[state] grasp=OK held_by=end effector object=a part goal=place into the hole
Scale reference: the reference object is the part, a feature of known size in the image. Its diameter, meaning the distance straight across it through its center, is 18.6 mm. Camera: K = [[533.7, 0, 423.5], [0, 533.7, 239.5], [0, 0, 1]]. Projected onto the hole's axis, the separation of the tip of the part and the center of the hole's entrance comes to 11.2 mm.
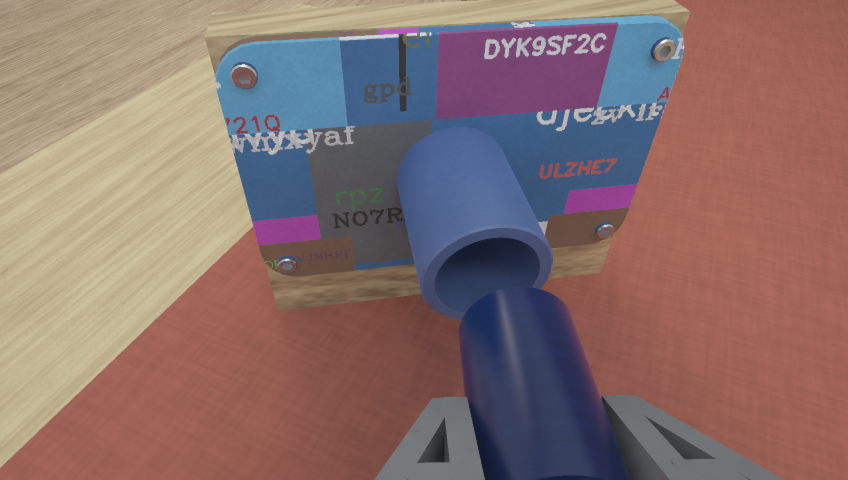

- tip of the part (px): (515, 331)
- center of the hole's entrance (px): (487, 277)
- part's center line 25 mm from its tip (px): (546, 471)
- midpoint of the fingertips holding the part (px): (533, 414)
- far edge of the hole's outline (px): (499, 308)
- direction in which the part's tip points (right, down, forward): [-0.01, -0.56, 0.83]
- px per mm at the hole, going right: 5.7
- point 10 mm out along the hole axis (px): (503, 322)
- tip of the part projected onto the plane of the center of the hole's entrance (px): (497, 281)
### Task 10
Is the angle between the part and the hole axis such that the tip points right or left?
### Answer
right
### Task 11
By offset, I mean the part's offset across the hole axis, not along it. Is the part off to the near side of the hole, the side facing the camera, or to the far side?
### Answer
far
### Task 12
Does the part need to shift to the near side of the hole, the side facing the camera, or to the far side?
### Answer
near
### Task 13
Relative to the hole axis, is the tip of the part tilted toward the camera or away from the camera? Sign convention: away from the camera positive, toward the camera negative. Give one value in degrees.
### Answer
11.2
